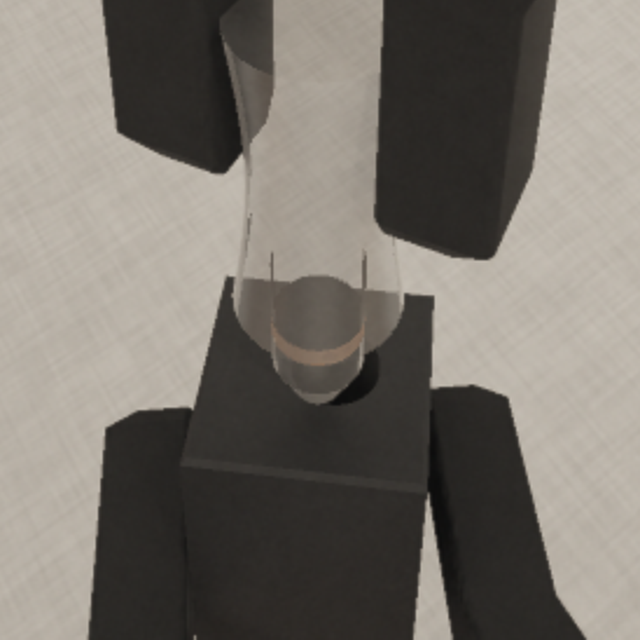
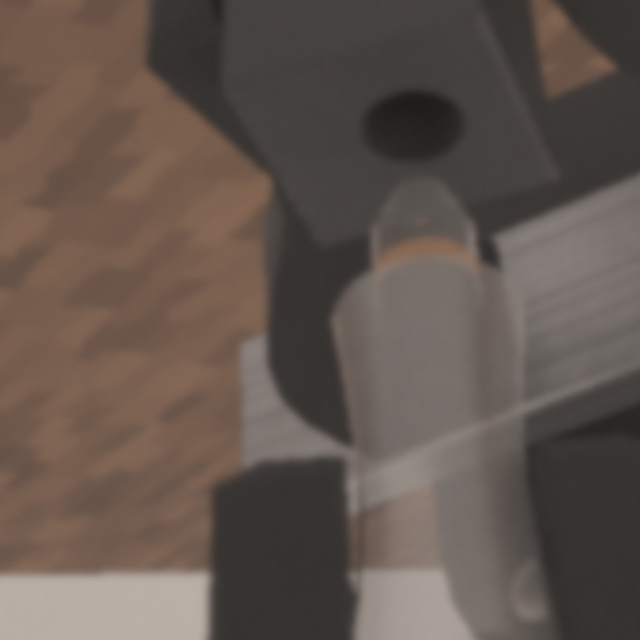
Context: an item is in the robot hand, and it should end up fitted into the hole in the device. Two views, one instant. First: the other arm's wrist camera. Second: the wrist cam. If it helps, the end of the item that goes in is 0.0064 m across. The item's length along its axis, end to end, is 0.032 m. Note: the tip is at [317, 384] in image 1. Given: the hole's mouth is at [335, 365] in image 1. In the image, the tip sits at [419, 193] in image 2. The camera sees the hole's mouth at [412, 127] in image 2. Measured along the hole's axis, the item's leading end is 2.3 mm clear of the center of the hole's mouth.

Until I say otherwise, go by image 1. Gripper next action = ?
Move the item 1.3 mm right and 3.5 mm to the far side. Then slide it straight in.
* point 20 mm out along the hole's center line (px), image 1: [339, 167]
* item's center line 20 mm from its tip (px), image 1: [319, 176]
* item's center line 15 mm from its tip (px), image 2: [435, 395]
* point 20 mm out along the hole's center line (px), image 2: [433, 397]
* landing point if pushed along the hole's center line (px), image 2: [417, 165]
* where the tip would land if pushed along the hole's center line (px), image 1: [317, 405]
